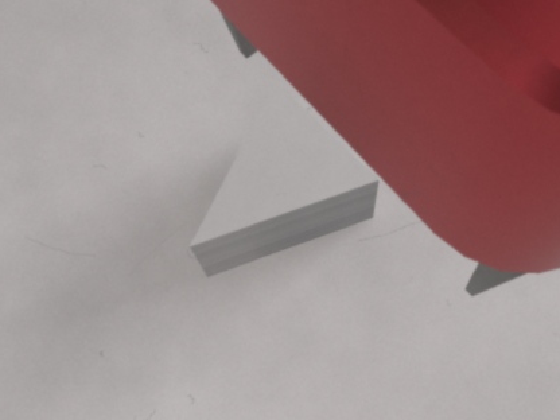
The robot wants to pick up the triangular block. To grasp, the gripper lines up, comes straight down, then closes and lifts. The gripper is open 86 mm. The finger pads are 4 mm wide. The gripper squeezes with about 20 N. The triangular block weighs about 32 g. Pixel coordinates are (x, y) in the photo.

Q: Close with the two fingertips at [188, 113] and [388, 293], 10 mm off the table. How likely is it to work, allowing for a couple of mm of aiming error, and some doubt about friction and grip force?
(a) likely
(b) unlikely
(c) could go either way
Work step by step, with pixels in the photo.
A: Way in: clear.
The fingers overlap it by 23 mm from their tips.
Width at the pads: 30 mm
Once gripped, the pads press on it about 25° from head-on.
Weight: about 32 g
Center of mass: [285, 187], 2 mm horizontally from the middle of where it's gripped
The pads can hold that.
Answer: a
